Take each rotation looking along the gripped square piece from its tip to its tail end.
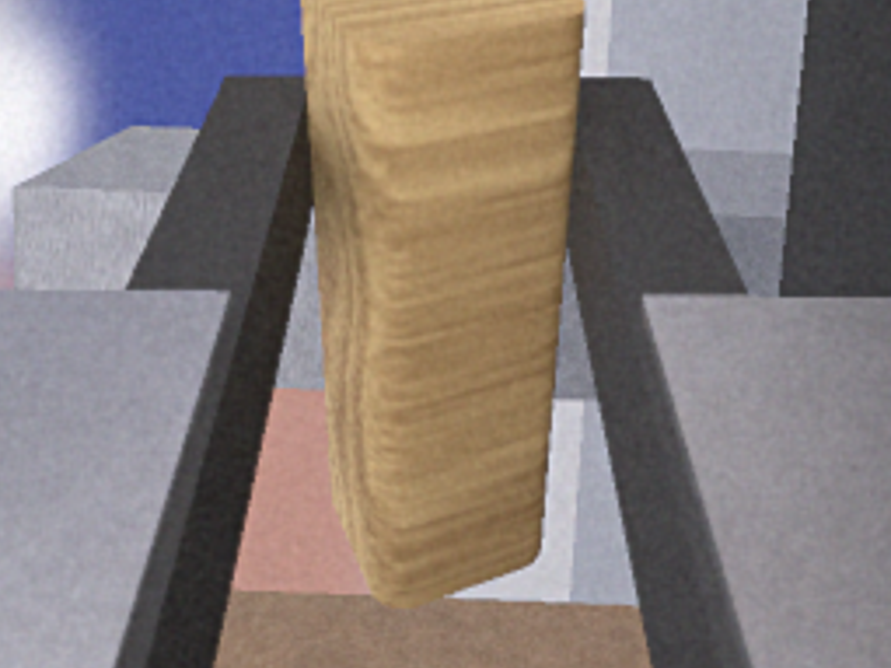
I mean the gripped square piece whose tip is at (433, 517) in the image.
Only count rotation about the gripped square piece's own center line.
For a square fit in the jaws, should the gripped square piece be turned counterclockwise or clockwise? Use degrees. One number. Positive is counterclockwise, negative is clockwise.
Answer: 23.1

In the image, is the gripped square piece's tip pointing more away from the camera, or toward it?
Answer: Away
